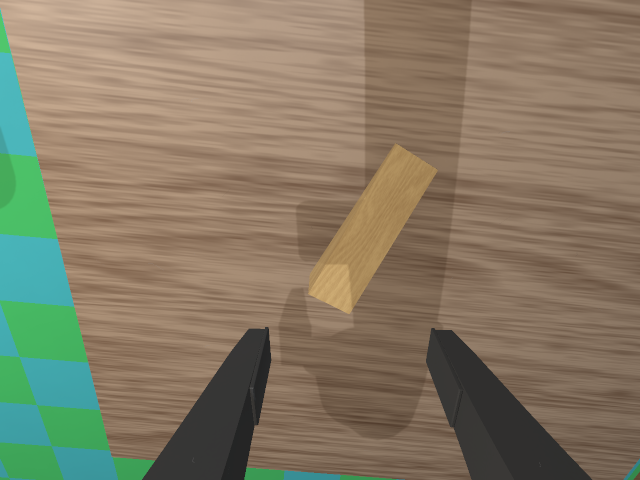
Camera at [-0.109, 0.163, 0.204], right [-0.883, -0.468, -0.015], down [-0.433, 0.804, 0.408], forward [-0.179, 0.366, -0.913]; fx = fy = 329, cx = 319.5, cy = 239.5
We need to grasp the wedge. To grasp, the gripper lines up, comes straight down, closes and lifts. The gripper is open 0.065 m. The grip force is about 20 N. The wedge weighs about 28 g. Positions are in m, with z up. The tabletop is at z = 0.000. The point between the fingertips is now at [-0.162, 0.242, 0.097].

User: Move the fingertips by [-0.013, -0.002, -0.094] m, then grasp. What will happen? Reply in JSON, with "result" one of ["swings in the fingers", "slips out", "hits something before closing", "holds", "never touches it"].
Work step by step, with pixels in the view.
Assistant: Open fingertips: [310, 252] and [406, 252]
Their height above the table: 0.003 m
Way in: clear.
The fingers overlap it by 0.020 m from their tips.
Width at the pads: 0.043 m
Once gripped, the pads press on it about 5° from head-on.
Weight: about 28 g
Center of mass: [358, 247], 0.009 m horizontally from the middle of where it's gripped
The pads can hold that.
Answer: {"result": "holds"}
